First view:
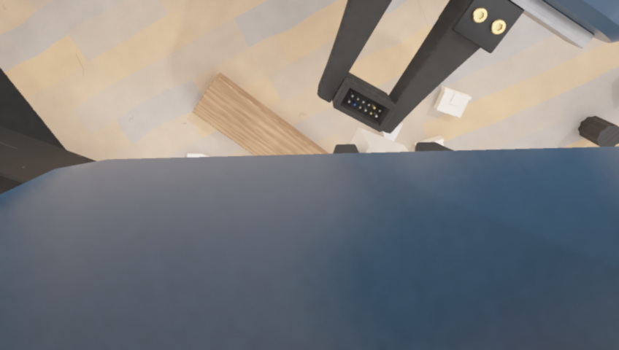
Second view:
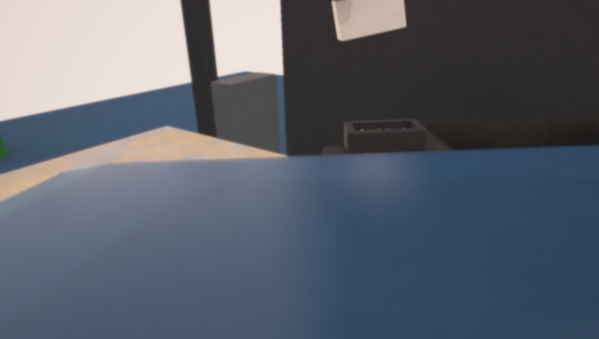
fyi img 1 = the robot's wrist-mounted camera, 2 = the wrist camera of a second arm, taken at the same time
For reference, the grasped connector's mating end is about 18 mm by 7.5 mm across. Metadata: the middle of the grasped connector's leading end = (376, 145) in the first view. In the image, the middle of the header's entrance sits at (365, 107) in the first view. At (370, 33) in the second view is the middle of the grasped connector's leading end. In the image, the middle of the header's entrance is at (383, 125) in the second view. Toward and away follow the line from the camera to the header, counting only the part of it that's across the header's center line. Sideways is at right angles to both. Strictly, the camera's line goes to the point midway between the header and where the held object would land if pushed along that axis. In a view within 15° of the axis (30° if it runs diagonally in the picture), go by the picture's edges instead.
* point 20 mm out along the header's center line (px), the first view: (372, 123)
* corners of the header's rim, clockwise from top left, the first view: (349, 87), (390, 109), (379, 126), (339, 105)
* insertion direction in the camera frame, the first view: [0.00, -0.43, 0.90]
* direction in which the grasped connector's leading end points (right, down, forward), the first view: [-0.13, -0.51, 0.85]
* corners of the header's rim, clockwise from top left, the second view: (351, 122), (411, 120), (418, 128), (354, 130)
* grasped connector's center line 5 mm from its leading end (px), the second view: (368, 15)
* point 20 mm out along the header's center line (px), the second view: (386, 55)
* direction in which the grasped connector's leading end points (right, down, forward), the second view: [0.20, 0.91, 0.37]
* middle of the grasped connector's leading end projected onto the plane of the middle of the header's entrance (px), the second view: (368, 121)
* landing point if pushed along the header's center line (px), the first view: (366, 122)

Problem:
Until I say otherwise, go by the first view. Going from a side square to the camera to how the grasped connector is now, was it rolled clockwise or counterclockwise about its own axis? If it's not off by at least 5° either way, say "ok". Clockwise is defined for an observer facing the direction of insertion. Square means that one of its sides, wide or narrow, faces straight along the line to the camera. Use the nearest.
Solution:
counterclockwise

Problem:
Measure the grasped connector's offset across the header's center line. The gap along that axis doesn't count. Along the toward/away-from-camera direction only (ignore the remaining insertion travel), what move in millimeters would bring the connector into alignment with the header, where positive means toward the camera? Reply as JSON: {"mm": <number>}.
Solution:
{"mm": 6.0}

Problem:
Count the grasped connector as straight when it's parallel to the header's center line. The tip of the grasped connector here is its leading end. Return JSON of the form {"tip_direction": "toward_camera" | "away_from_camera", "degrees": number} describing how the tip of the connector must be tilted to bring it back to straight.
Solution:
{"tip_direction": "away_from_camera", "degrees": 8}

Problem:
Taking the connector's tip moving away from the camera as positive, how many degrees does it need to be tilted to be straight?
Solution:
8°

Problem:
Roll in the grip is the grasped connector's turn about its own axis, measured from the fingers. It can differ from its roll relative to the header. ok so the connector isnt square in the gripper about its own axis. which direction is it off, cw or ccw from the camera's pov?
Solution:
cw

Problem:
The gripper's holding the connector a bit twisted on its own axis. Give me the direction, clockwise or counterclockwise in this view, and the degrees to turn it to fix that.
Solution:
Counterclockwise, 27°

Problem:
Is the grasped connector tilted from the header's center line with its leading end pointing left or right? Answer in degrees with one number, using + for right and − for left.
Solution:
-5

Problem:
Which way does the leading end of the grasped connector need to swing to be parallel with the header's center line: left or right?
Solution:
right

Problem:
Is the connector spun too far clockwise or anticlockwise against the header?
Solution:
anticlockwise

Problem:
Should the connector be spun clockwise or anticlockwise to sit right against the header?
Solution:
clockwise
